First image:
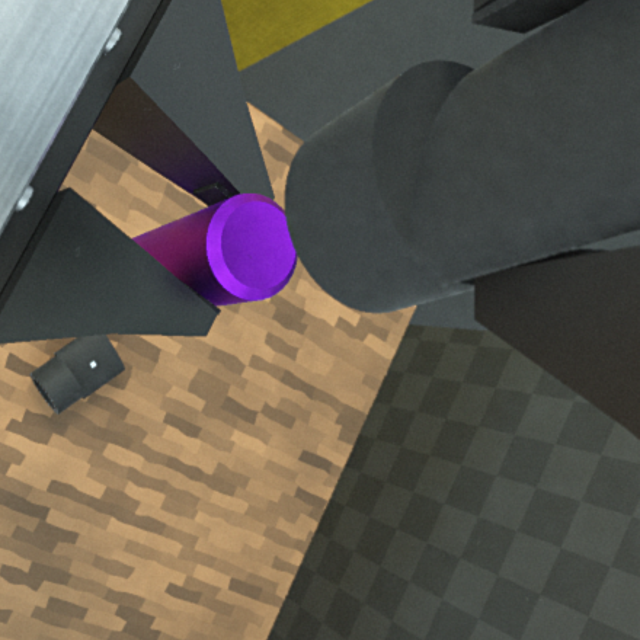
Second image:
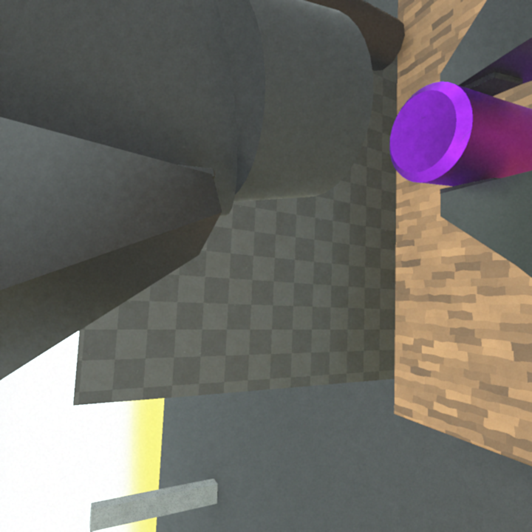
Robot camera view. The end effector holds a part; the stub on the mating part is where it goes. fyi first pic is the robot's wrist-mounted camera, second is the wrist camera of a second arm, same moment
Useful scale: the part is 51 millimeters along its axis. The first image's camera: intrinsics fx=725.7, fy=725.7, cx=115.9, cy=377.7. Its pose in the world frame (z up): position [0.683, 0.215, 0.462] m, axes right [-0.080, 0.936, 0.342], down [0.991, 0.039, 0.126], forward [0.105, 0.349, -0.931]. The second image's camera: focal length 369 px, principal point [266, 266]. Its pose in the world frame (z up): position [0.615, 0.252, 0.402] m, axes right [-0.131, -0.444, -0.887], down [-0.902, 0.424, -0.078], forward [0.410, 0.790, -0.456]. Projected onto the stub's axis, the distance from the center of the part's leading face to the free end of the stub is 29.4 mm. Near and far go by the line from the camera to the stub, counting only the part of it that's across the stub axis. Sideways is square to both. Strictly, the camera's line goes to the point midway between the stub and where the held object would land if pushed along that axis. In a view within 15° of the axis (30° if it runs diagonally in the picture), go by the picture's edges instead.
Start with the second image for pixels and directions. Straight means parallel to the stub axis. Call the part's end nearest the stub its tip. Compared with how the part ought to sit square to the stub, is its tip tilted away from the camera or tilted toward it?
Away from the camera
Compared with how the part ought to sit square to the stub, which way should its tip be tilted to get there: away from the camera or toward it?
Toward it
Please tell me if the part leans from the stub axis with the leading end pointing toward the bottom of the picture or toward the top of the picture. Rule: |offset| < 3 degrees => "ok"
up
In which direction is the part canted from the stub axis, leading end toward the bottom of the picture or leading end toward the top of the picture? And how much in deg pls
5 degrees up
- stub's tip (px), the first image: [259, 245]
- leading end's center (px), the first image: [365, 217]
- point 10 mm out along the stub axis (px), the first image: [290, 237]
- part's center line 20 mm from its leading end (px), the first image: [471, 168]
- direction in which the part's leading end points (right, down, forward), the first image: [-0.37, 0.11, 0.92]
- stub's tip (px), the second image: [420, 132]
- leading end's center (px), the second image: [308, 110]
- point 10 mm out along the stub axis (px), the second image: [387, 125]
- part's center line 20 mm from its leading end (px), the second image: [205, 101]
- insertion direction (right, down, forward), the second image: [0.88, -0.03, 0.48]
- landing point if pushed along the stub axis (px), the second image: [419, 133]
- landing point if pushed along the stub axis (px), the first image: [260, 245]
